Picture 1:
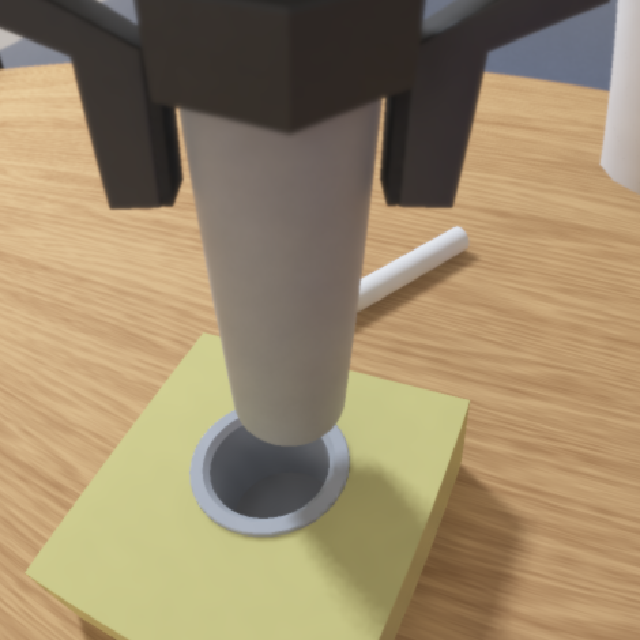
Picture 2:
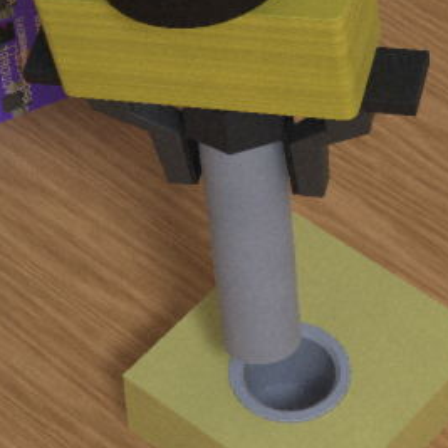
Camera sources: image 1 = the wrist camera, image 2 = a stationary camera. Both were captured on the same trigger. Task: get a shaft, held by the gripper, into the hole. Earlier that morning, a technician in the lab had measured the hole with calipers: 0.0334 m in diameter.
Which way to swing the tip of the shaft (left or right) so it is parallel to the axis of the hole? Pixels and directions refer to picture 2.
left

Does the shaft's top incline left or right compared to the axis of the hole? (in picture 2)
left

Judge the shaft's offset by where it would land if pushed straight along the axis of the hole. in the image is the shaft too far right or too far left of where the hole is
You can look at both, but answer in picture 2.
too far left

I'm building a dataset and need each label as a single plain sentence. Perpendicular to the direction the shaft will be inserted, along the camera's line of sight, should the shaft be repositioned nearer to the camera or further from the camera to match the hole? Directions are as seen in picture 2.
It should be repositioned further from the camera.

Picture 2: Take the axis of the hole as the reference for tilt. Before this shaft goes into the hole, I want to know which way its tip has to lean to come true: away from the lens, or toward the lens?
Away from the lens

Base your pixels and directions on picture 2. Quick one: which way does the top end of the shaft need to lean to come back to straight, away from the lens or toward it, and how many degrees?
Toward the lens, 13°
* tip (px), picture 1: (289, 394)
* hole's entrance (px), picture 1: (267, 461)
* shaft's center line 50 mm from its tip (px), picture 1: (284, 258)
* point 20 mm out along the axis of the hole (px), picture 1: (253, 417)
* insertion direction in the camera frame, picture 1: [0.13, 0.73, 0.67]
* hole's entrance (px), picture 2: (289, 369)
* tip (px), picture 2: (262, 338)
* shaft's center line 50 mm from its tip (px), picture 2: (250, 223)
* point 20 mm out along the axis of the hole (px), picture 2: (290, 336)
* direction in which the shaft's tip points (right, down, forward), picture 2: [0.08, 0.70, 0.70]
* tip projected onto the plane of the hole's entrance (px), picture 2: (262, 374)
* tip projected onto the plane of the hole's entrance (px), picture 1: (301, 445)
